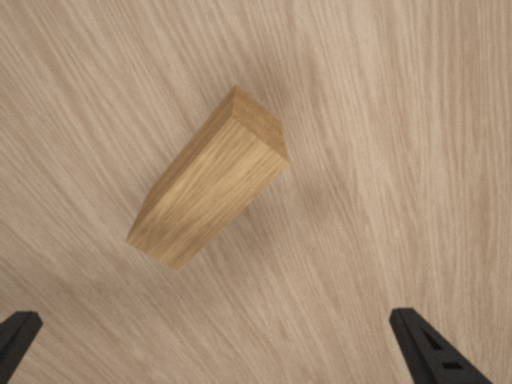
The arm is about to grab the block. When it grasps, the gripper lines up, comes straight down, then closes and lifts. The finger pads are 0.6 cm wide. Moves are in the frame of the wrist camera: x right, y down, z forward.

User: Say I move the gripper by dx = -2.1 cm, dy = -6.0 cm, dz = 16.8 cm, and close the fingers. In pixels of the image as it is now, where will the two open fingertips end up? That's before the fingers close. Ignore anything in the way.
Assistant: [150, 162] and [278, 161]

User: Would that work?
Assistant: Yes.

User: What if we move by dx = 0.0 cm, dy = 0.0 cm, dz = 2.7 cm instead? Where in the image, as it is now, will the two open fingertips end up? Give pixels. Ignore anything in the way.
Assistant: [88, 289] and [360, 287]
